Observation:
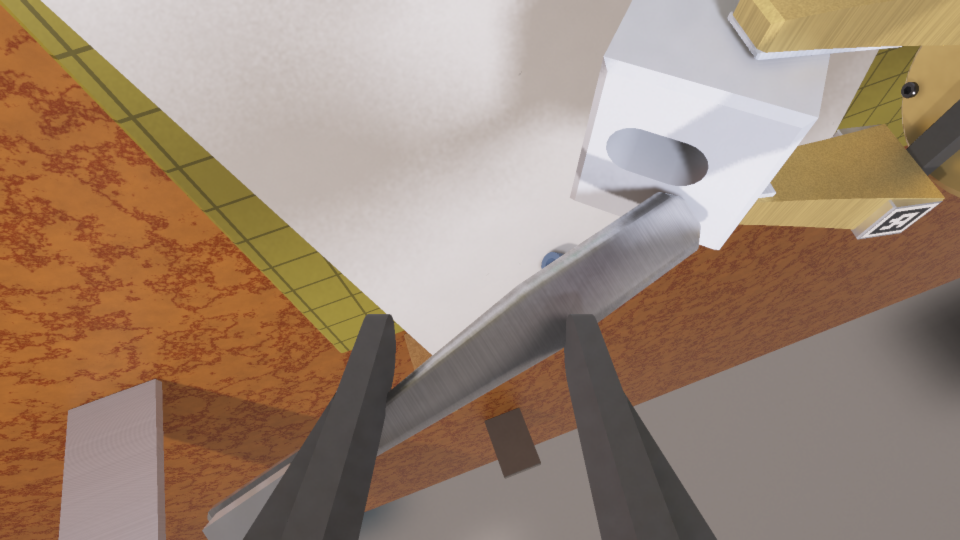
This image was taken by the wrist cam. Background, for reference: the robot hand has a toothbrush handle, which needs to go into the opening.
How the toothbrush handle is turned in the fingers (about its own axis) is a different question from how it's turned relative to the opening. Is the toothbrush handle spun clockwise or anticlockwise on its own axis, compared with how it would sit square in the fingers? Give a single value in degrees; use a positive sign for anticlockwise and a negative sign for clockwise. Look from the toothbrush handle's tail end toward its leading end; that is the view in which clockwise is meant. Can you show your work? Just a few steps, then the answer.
Across its leading end, its midline runs from [676, 196] to [698, 231]
Square in the fingers, that would run from [672, 200] to [702, 228]
So it's rolled about 24° clockwise
Answer: -24
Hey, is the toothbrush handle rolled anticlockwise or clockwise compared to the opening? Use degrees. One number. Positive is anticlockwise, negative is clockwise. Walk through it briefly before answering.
Across its leading end, its midline runs from [676, 196] to [698, 231]
Matched to the opening, that would run from [671, 200] to [702, 227]
So it's rolled about 25° clockwise
Answer: -25
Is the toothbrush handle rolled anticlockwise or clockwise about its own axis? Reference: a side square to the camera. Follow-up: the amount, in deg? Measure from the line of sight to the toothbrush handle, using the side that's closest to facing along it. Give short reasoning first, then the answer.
Across its leading end, its midline runs from [676, 196] to [698, 231]
Square to the camera, that would run from [674, 197] to [700, 230]
So it's rolled about 8° clockwise
Answer: Clockwise, 8°
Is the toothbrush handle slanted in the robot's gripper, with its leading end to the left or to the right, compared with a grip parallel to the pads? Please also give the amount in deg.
Right, 54°
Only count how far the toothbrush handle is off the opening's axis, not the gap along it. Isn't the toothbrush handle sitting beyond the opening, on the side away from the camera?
Yes
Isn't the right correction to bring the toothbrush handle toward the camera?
Yes
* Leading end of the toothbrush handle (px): [687, 214]
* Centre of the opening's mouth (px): [655, 157]
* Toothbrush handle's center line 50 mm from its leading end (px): [526, 326]
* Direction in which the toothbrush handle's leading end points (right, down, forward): [0.81, -0.52, 0.28]
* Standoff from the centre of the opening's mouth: 2.5 mm
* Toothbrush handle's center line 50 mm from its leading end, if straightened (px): [628, 398]
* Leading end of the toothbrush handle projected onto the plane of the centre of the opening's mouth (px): [689, 206]
